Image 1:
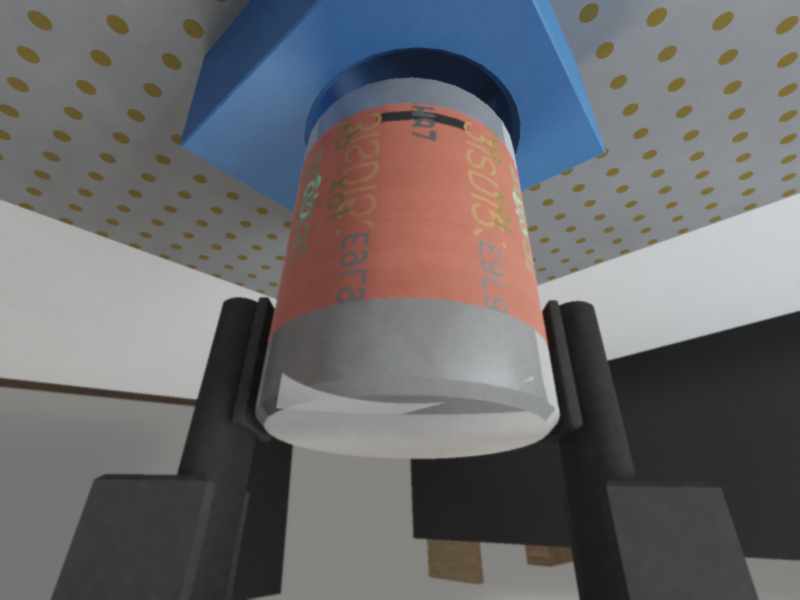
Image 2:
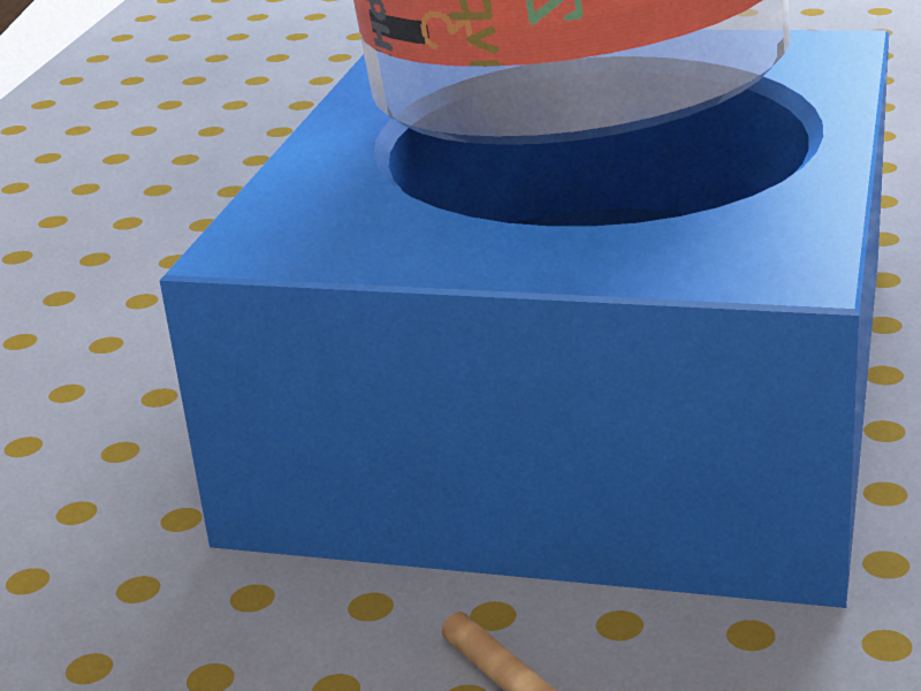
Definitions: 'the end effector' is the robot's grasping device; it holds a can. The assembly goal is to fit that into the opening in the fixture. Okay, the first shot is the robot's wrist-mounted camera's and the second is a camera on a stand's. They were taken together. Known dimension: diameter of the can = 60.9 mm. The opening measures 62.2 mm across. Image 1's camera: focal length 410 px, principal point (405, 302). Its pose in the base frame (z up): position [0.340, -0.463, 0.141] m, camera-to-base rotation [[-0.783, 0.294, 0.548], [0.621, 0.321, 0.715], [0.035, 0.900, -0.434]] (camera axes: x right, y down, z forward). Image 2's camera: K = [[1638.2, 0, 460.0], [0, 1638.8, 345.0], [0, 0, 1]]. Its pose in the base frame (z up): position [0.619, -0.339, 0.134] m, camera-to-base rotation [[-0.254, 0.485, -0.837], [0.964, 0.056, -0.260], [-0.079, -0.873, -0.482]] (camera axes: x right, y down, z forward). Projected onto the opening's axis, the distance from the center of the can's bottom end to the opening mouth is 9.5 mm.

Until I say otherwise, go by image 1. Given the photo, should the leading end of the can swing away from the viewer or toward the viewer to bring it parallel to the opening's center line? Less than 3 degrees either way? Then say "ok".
Toward
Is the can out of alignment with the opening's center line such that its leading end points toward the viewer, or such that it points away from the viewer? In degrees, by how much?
Away, 4 degrees
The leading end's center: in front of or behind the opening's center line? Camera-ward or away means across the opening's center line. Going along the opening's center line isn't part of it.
In front
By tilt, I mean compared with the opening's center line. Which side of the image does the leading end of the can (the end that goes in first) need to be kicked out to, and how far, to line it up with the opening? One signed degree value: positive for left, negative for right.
2°
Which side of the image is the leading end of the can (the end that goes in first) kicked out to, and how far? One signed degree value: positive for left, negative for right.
-2°
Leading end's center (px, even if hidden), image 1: (409, 172)
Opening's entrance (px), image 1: (412, 152)
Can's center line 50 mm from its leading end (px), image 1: (407, 319)
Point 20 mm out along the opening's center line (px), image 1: (415, 202)
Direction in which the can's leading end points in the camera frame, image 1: [0.01, -0.87, 0.50]
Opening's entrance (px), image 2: (595, 131)
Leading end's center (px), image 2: (579, 70)
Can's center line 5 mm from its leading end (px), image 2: (575, 37)
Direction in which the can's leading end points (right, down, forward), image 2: [0.16, 0.88, 0.45]
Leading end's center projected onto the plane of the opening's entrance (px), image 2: (582, 131)
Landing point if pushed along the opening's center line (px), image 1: (408, 148)
